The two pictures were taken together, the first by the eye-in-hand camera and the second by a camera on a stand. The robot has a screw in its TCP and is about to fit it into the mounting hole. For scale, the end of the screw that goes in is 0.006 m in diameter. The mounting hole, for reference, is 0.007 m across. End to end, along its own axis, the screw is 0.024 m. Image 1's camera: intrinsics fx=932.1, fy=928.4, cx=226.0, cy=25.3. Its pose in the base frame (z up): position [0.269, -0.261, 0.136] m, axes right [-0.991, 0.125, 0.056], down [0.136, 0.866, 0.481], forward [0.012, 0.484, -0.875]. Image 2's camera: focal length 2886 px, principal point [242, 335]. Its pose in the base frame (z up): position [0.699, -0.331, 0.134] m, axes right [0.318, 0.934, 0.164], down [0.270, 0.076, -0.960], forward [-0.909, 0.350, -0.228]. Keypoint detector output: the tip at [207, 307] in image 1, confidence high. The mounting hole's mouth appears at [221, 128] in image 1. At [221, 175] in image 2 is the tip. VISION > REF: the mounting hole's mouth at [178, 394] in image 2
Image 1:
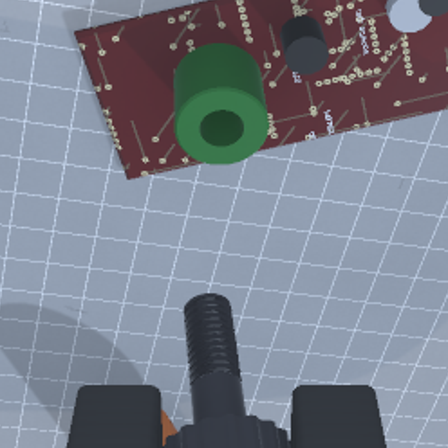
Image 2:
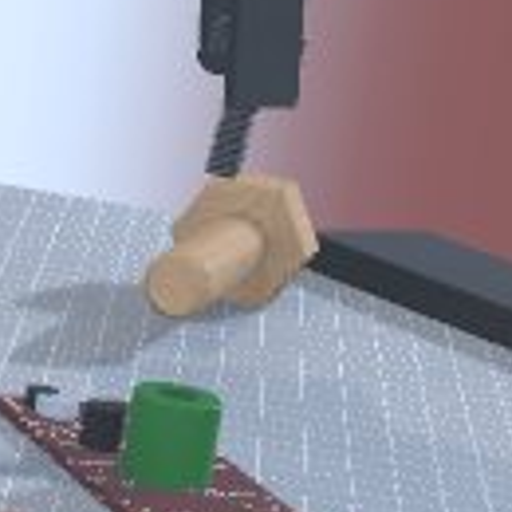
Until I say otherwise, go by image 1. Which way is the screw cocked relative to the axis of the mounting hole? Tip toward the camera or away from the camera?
toward
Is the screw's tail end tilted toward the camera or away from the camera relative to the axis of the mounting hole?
away
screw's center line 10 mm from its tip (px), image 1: [215, 380]
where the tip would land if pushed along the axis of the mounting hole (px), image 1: [198, 130]
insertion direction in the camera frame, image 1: [-0.06, -0.48, 0.87]
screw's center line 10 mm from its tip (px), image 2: [238, 114]
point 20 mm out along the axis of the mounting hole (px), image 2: [198, 275]
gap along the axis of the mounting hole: 37.3 mm
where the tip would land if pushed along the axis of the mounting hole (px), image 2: [183, 401]
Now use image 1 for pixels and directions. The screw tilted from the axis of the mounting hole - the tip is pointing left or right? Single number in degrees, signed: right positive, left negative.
-3
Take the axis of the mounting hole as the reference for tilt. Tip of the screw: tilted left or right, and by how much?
Left by 3°
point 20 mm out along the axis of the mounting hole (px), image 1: [229, 212]
